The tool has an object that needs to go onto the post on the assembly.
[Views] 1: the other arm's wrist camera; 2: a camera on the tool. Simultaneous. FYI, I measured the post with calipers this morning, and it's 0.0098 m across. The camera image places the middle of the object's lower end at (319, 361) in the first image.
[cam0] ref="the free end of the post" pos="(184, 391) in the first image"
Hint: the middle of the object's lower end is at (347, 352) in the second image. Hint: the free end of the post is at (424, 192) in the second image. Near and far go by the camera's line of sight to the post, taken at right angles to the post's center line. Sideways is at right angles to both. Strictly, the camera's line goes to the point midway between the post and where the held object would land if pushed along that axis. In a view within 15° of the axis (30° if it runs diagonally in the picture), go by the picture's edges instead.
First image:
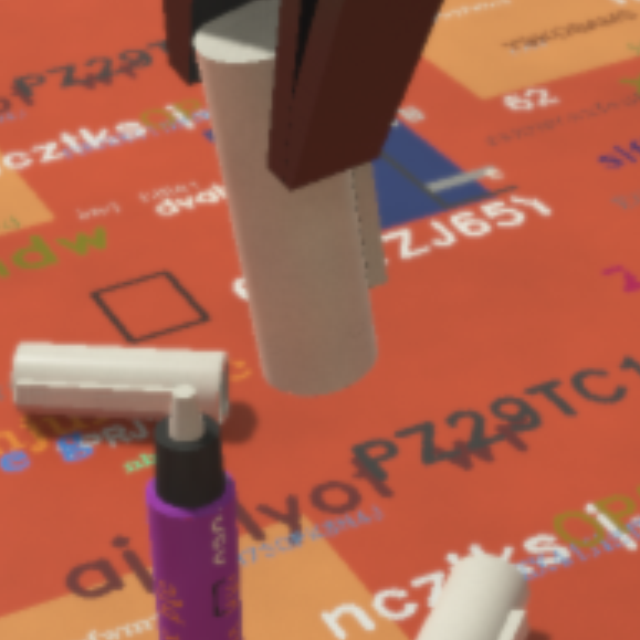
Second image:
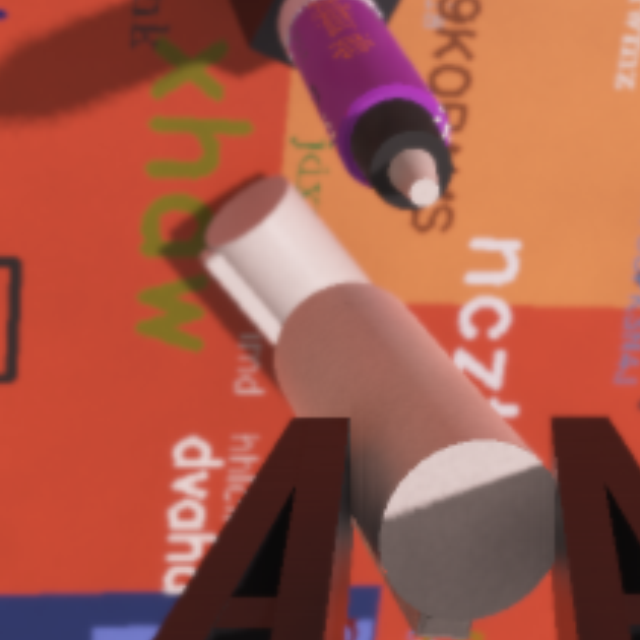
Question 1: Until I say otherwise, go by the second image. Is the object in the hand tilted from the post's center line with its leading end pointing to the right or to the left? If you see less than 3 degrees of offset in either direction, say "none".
Left
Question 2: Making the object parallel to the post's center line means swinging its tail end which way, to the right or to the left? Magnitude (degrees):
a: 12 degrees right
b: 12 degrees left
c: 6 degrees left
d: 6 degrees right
c
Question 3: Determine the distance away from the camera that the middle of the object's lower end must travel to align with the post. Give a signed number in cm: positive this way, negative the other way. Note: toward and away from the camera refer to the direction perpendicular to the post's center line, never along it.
-1.11
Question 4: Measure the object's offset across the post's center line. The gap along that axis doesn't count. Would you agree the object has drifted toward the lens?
No
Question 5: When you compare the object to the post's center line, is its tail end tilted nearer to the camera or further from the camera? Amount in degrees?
Nearer, 6 degrees
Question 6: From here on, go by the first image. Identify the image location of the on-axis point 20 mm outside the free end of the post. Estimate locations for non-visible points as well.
(174, 254)
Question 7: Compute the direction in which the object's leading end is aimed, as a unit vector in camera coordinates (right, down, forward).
[0.21, 0.68, 0.70]
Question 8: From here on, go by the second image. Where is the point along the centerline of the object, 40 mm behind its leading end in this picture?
(456, 506)
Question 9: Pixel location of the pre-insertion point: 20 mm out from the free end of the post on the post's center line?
(470, 272)
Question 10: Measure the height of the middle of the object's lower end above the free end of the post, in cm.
0.31 cm
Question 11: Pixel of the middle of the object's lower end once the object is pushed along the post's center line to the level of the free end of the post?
(342, 339)
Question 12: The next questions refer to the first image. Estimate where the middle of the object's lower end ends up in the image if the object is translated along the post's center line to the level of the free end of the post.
(319, 381)
